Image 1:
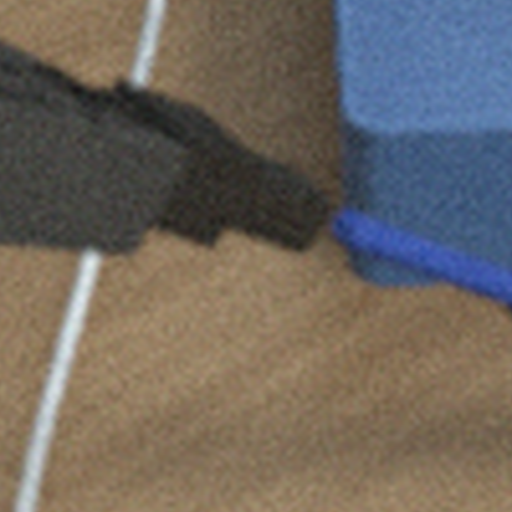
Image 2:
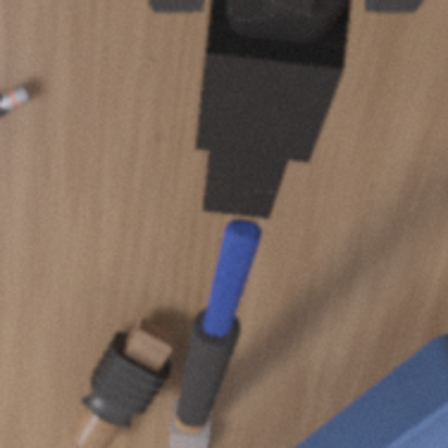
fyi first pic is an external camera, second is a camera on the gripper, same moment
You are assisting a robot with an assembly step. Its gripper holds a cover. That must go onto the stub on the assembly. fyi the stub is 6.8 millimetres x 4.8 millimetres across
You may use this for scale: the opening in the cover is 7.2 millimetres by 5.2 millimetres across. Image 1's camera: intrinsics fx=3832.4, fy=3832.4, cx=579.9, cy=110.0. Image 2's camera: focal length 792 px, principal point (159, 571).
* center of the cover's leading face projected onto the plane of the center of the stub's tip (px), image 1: (359, 233)
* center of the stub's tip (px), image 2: (244, 229)

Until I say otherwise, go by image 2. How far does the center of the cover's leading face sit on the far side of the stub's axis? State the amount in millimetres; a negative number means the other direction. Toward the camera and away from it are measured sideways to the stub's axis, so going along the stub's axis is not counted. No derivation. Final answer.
-1.3

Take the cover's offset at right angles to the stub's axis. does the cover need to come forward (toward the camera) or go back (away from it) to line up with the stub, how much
back, 1.3 mm
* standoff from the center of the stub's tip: 15.7 mm
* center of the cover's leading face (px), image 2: (238, 188)
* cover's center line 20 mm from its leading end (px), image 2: (255, 112)
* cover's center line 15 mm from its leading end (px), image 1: (235, 188)

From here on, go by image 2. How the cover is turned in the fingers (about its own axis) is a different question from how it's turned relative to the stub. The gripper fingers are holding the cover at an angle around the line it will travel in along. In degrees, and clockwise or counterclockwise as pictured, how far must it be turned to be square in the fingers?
6 degrees, counterclockwise

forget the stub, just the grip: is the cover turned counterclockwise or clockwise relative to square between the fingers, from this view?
clockwise
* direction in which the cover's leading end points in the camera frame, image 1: [0.50, 0.22, 0.83]
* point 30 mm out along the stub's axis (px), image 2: (270, 134)
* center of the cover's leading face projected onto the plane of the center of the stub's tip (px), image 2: (228, 232)
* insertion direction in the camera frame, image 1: [0.50, 0.23, 0.83]
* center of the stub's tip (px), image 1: (344, 228)
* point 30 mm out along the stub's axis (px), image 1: (223, 183)

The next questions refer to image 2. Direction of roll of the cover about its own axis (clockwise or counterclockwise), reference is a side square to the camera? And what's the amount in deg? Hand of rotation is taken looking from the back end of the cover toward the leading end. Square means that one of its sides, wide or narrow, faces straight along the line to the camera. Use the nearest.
6 degrees counterclockwise

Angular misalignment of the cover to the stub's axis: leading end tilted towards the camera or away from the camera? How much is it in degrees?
0 degrees
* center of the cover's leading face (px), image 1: (297, 210)
